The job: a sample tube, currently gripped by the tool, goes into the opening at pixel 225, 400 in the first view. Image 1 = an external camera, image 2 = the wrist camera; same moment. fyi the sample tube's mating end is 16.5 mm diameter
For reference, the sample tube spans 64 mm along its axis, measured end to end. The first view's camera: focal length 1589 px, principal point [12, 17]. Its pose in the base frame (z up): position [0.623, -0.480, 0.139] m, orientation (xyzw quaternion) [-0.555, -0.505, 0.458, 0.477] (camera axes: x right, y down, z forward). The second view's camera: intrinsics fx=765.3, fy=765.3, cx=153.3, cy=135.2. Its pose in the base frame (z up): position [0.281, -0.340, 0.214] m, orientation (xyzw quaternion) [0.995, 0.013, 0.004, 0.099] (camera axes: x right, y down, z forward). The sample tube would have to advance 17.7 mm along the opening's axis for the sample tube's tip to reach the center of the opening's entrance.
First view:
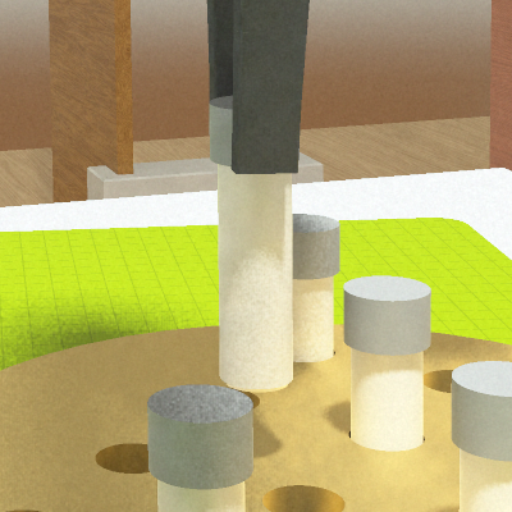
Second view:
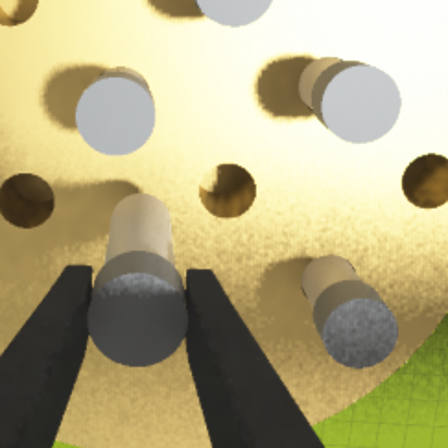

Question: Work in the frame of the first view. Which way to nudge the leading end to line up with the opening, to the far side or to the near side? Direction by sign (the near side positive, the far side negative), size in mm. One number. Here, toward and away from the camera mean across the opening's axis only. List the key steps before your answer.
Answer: The first view: leading end at [256, 380], opening at [225, 400]
The second view: leading end at [141, 220], opening at [25, 200]
Let g be the gap along the axis, d the offset away from the first view's camera, and s the offset to the right in the first view
s ≈ 7.4 mm
In the first view it looks 4.5 mm out along the axis: 0.93 g + 0.36 d = 4.5
In the second view it looks 30.4 mm across the axis (right is positive): -0.96 d - 0.29 s = 30.4
Solving: g = 18.0 mm, d = -33.9 mm
=> -33.9
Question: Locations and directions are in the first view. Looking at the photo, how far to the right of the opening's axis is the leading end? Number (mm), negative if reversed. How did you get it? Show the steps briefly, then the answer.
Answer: Leading end at [256, 380], opening at [225, 400]
Gap along the axis ≈ 17.7 mm
Pushed straight in, it lands at [256, 455]
Its miss has a component of 31.3 px right
Scale that way ≈ 4.23 px/mm
Offset = 31.3 / 4.23 = 7.4 mm
=> 7.4
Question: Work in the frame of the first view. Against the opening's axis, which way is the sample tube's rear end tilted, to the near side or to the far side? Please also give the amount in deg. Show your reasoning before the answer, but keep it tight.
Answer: If it were straight, the sample tube would be seen about 70° from end-on
It's seen about 70° from end-on
Its rear end leans 70 - 70 = 0°
=> 0°
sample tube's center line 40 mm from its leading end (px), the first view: [254, 208]
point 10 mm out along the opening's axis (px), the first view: [224, 361]
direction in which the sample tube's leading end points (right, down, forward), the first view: [0.03, 0.99, 0.13]
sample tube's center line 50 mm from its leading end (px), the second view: [138, 292]
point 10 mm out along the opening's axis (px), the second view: [20, 210]
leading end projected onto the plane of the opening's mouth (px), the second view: [141, 202]
